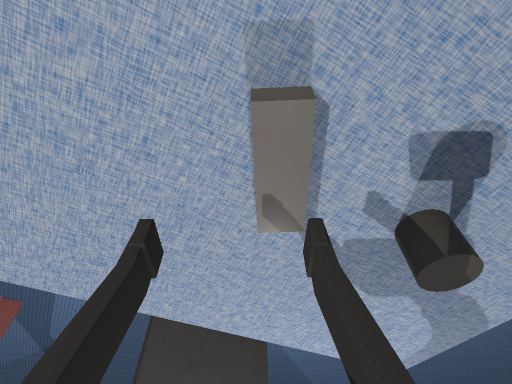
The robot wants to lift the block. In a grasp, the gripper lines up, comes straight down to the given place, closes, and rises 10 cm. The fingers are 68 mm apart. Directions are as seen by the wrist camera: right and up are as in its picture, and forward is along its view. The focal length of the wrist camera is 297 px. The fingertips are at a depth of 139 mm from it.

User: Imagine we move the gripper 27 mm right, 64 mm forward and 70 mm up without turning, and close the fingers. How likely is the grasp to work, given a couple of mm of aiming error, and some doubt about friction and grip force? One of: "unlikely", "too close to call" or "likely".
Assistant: likely
